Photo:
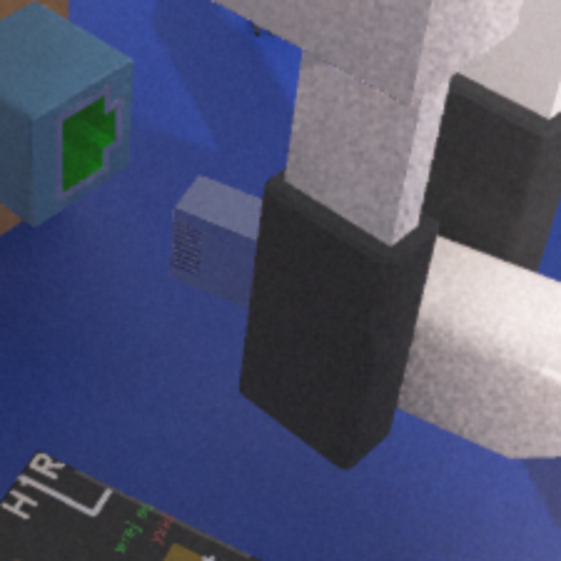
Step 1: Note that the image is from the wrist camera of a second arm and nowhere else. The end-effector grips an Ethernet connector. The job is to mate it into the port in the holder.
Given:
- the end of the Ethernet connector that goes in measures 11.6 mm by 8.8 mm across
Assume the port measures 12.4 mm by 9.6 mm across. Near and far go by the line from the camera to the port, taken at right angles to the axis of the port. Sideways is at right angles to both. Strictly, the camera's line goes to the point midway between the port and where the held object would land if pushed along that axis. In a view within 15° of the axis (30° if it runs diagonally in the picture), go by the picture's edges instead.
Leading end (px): x=182, y=225
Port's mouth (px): x=83, y=144
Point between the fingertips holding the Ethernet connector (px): x=385, y=348
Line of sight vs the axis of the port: 58°
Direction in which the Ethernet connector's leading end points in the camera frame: [-0.83, -0.33, 0.45]
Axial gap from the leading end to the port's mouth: 1.7 cm
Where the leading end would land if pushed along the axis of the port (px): x=83, y=157

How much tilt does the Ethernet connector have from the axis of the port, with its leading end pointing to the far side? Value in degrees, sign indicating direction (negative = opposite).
-10
